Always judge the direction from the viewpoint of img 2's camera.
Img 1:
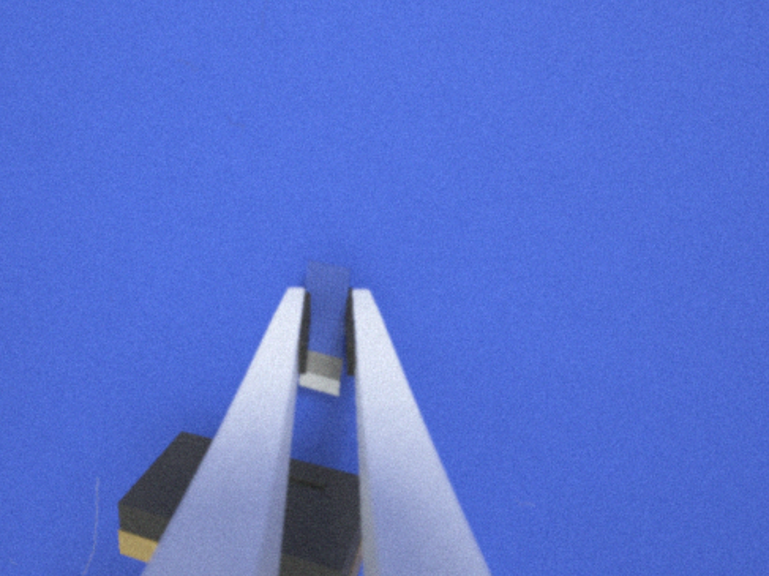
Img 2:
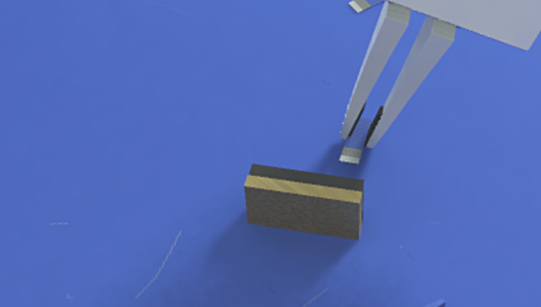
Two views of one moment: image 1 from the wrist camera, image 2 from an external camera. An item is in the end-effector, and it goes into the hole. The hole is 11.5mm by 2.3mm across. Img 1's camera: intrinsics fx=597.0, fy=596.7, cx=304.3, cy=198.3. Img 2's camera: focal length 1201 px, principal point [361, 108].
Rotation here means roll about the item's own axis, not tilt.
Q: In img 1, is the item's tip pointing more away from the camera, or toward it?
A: away
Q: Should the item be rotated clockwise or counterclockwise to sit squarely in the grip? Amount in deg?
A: 19° clockwise
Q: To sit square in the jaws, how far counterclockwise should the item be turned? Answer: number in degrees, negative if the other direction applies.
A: -19
